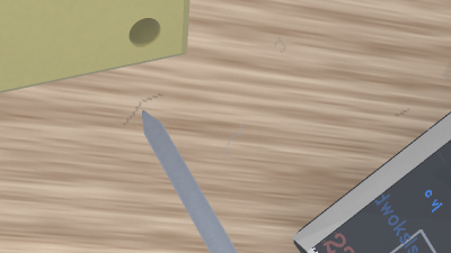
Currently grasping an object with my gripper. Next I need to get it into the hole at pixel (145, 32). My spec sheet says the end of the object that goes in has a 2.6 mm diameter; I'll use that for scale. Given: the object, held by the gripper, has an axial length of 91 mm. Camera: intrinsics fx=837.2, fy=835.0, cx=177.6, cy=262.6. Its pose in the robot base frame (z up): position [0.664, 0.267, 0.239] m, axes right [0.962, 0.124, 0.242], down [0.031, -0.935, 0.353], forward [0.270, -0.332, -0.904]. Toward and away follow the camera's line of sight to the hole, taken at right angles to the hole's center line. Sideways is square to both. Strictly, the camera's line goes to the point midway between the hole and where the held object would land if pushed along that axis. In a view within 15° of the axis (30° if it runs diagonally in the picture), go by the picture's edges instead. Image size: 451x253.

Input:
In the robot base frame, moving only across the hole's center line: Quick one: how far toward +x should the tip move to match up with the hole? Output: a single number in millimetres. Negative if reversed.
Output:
3.4

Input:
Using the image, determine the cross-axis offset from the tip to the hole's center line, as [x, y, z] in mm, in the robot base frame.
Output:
[3.4, 4.4, 1.3]

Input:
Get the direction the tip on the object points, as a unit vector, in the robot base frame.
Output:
[-0.19, 0.39, -0.90]

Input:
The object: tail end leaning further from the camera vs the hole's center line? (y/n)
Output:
no

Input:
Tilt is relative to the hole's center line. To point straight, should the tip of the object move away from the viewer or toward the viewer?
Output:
toward

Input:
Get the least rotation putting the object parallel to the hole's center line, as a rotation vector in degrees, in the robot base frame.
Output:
[3, 2, 0]

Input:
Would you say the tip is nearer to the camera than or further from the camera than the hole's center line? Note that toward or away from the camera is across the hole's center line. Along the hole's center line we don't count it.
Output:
further

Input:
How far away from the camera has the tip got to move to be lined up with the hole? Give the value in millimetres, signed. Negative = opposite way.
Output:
-1.5

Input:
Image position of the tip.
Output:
[143, 111]

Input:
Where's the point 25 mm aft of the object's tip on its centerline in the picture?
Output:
[217, 241]

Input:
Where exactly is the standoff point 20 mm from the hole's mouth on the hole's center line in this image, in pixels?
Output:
[202, 124]

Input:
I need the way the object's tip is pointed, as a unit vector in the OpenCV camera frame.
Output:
[-0.35, -0.69, 0.64]

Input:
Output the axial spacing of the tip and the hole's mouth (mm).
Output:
11.2 mm

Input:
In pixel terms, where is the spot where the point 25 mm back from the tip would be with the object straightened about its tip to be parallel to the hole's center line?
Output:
[220, 248]
